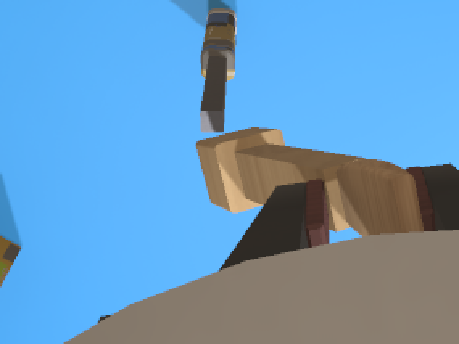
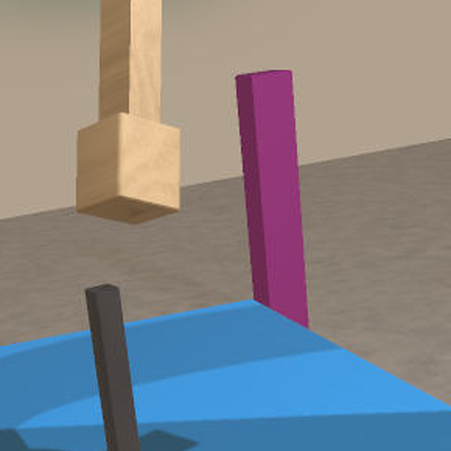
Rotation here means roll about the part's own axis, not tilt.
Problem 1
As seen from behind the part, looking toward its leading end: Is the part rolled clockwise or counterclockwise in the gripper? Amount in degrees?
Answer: 4 degrees counterclockwise

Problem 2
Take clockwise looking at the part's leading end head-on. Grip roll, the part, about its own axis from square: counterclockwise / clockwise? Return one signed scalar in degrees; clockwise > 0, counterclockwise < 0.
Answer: 4
